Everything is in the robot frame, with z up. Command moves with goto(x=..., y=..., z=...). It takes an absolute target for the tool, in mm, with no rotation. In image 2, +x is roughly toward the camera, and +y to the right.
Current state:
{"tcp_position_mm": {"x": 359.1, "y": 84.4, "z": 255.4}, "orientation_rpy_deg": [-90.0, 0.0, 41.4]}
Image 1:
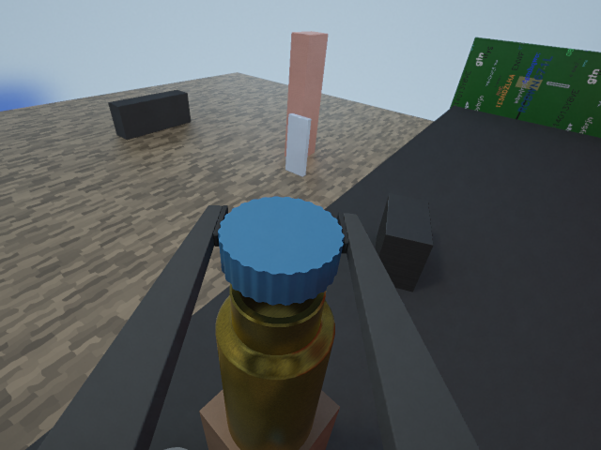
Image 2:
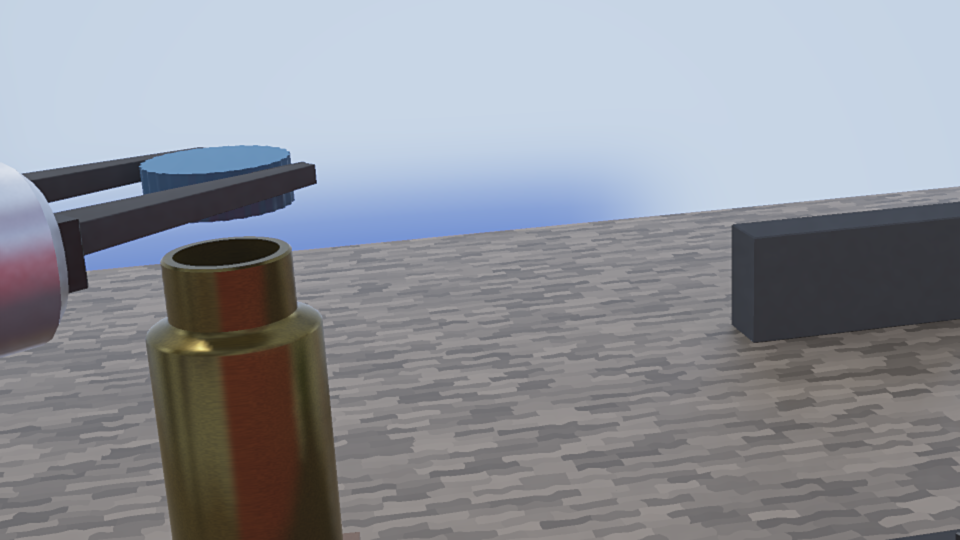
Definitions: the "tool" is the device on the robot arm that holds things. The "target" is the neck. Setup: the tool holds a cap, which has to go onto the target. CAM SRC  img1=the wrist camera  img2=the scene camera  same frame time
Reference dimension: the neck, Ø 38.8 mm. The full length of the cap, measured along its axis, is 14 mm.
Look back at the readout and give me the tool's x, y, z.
{"x": 359.1, "y": 84.4, "z": 255.4}

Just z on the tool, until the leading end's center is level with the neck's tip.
goto(x=359.1, y=84.4, z=241.1)
